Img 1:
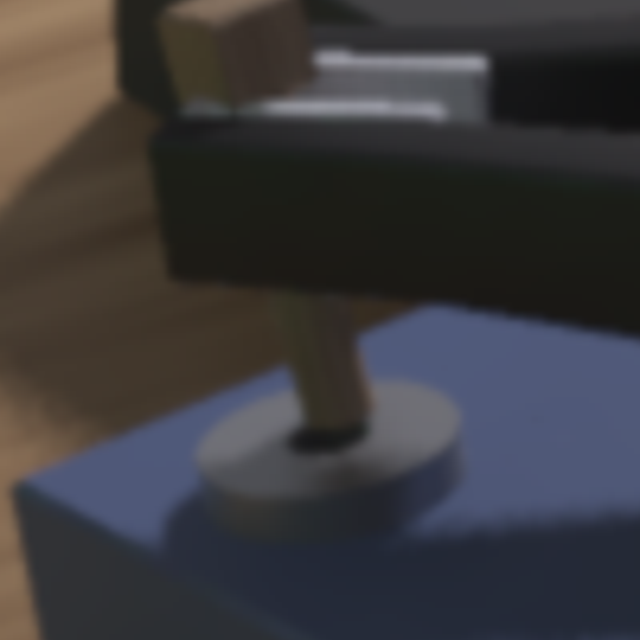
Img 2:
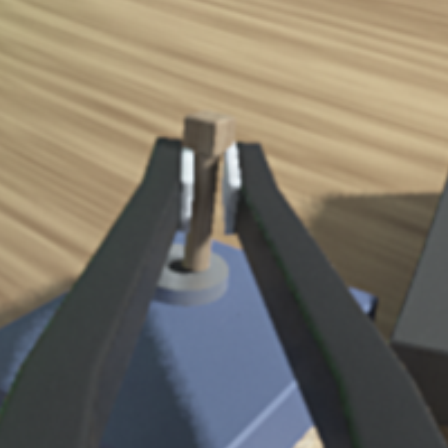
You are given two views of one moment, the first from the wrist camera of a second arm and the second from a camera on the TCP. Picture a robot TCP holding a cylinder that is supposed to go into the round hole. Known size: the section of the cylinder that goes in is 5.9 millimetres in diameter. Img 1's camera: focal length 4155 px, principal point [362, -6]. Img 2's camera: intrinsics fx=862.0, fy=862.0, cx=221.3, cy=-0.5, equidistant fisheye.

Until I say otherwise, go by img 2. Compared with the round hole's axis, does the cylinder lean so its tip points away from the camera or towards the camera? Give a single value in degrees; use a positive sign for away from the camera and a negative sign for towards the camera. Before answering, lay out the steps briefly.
Tip at [195, 265]
30 mm back along its center line: [208, 136]
If it were straight, that would be at [206, 141]
The difference has a component of 5.6 px away from the camera
At about 1.69 px/mm, that's 5.6 / 1.69 = 3.3 mm
Its rear end leans asin(3.3 / 30) = 6° that way, so its tip points towards the camera
Final answer: -6
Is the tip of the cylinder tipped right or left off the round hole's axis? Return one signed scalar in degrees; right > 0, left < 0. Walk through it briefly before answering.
Tip at [195, 265]
30 mm back along its center line: [208, 136]
If it were straight, that would be at [206, 141]
The difference has a component of 1.8 px right
At about 4.73 px/mm, that's 1.8 / 4.73 = 0.4 mm
Its rear end leans asin(0.4 / 30) = 1° that way, so its tip points left
Final answer: -1
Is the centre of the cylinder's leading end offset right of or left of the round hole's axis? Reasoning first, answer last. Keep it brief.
Tip at [195, 265], round hole at [182, 266]
Gap along the axis ≈ 0.5 mm
Pushed straight in, it lands at [195, 267]
Its miss has a component of 13.5 px right
Scale that way ≈ 4.5 px/mm
Offset = 13.5 / 4.5 = 3.0 mm
Final answer: Right
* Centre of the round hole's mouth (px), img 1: [327, 436]
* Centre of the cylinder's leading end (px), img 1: [340, 414]
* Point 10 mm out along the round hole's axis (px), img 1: [306, 318]
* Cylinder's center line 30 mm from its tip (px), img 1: [241, 57]
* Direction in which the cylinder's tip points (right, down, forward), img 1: [0.25, 0.93, 0.25]
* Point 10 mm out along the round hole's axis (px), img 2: [185, 227]
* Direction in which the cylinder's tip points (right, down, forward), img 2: [-0.10, 0.99, 0.09]
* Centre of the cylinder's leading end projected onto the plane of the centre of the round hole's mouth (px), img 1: [340, 419]
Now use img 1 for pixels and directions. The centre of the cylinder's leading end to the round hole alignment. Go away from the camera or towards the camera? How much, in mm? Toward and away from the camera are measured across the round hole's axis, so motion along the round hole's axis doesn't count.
Towards, 2.7 mm
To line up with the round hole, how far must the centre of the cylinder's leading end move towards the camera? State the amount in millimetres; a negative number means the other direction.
+2.7
